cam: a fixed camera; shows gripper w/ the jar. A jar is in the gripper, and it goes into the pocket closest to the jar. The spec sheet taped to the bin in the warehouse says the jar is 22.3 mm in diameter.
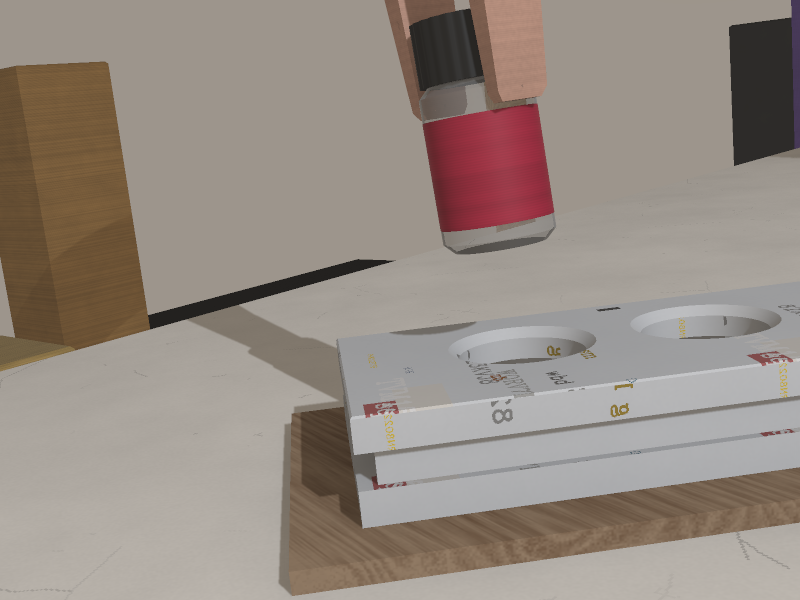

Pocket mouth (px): (521, 343)
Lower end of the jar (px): (501, 245)
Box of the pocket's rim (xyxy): [458, 328, 585, 361]
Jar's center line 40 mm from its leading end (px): (467, 39)
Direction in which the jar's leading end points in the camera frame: [0.17, 0.97, 0.14]
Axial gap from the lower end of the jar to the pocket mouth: 20.7 mm
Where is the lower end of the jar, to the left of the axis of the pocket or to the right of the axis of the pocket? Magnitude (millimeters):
Left, 2.4 mm
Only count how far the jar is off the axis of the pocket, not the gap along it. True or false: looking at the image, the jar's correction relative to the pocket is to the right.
True
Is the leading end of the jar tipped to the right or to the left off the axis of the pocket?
Right
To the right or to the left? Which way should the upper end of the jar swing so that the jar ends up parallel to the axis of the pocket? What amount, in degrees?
Right, 4.5 deg
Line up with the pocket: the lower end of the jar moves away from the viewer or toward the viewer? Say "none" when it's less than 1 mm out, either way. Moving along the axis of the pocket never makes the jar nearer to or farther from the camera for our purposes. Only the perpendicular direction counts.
Away
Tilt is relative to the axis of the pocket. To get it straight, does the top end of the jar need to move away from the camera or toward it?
Toward
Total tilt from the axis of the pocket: 5.4 deg
